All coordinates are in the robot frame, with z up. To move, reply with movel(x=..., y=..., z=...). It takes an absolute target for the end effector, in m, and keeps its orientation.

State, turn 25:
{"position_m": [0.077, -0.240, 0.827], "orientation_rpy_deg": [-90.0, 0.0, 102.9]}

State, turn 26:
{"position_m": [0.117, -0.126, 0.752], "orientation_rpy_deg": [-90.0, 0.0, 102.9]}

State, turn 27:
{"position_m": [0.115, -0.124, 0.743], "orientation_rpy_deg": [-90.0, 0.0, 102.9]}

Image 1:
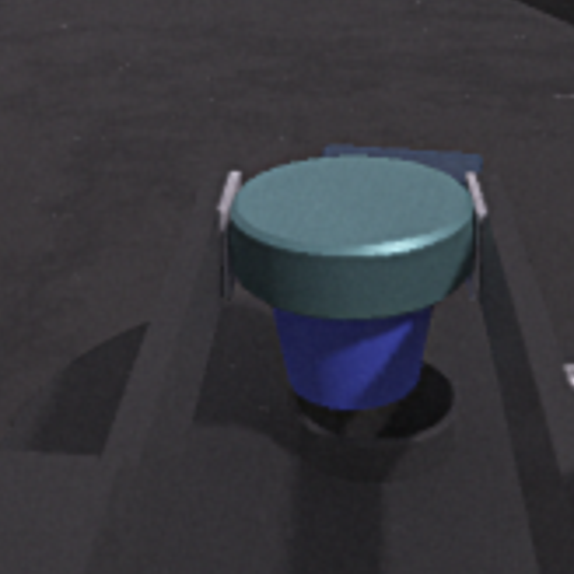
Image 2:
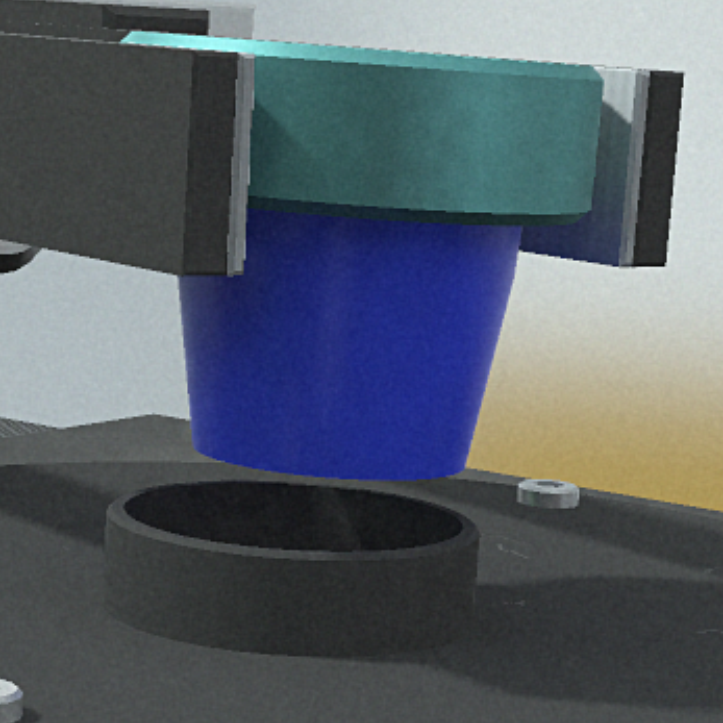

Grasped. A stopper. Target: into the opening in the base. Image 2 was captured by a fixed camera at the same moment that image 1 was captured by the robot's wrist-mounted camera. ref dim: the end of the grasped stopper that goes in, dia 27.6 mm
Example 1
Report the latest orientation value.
[-90.0, 0.0, 102.9]
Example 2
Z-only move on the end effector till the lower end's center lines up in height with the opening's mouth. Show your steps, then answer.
Now at [0.115, -0.124, 0.743]
Move by [0.000, 0.000, -0.005]
x: 0.115 + 0.000 = 0.115
y: -0.124 + 0.000 = -0.124
z: 0.743 - 0.005 = 0.738
=> movel(x=0.115, y=-0.124, z=0.738)
